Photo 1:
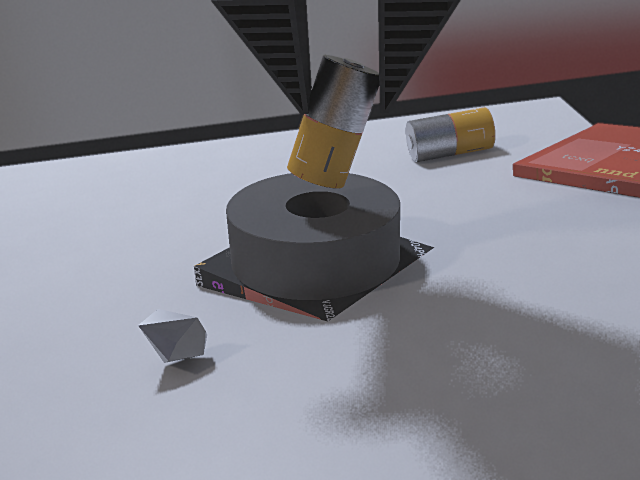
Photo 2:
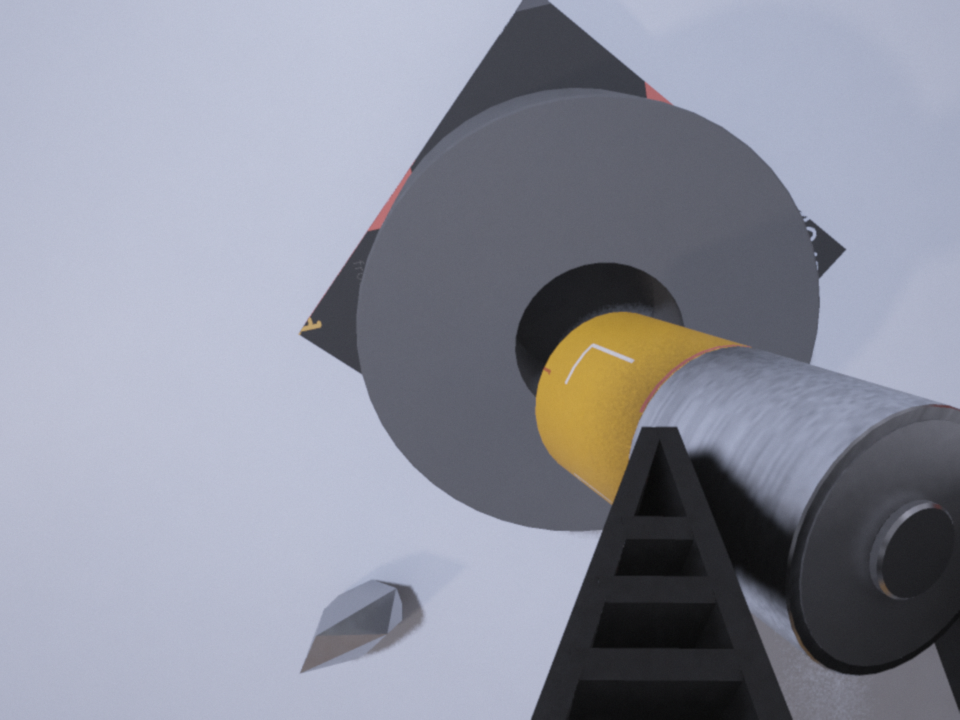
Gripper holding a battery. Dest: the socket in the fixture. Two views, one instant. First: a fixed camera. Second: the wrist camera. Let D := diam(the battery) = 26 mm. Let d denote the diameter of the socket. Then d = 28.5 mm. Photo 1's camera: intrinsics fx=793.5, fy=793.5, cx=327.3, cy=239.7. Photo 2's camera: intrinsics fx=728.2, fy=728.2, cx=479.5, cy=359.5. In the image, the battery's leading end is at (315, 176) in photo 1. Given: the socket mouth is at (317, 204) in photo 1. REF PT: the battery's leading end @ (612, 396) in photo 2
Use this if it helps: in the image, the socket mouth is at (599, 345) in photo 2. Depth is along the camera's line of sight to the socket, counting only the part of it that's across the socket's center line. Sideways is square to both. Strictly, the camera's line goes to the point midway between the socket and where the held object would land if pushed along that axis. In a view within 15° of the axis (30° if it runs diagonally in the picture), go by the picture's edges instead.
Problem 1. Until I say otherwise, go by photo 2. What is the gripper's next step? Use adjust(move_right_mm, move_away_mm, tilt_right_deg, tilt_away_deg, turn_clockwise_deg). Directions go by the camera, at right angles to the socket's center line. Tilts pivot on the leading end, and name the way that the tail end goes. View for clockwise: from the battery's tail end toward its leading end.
adjust(1.5, -2.4, -22, -1, 0)
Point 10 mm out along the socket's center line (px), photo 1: (316, 183)
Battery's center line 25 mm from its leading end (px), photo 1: (333, 122)
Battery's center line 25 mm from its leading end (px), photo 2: (721, 452)
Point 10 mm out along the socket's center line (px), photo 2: (610, 368)
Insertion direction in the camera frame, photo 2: [-0.01, -0.38, 0.92]
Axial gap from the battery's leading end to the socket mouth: 14.1 mm
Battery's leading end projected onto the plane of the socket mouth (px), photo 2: (597, 360)
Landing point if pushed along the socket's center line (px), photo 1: (316, 206)
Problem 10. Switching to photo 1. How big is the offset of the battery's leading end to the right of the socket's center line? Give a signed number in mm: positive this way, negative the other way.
-0.5
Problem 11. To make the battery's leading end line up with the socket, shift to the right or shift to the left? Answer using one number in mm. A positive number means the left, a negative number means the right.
-0.5
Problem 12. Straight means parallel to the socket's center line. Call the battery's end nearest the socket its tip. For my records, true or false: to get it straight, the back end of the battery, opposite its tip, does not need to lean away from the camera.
True
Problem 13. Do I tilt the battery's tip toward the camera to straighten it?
No.
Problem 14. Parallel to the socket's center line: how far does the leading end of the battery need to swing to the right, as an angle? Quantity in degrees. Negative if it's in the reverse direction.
20
